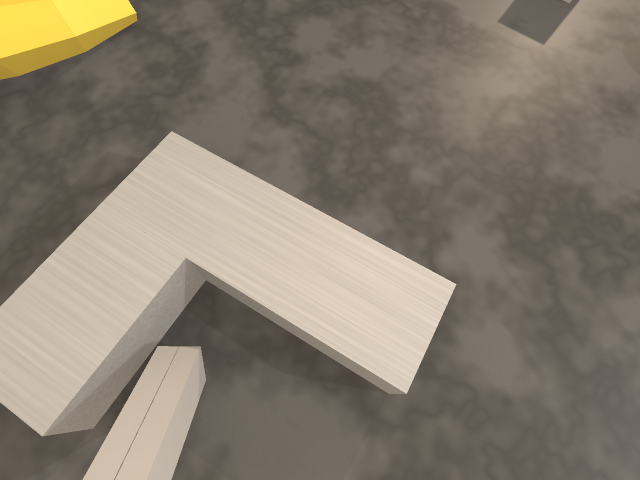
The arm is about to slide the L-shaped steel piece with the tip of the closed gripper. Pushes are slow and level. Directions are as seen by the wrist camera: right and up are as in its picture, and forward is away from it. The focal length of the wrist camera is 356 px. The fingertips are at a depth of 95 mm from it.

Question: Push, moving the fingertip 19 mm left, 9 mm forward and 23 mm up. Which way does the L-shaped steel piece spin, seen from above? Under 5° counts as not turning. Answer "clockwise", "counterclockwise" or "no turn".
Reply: clockwise

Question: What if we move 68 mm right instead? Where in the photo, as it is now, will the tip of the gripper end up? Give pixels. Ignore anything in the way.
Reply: [437, 359]
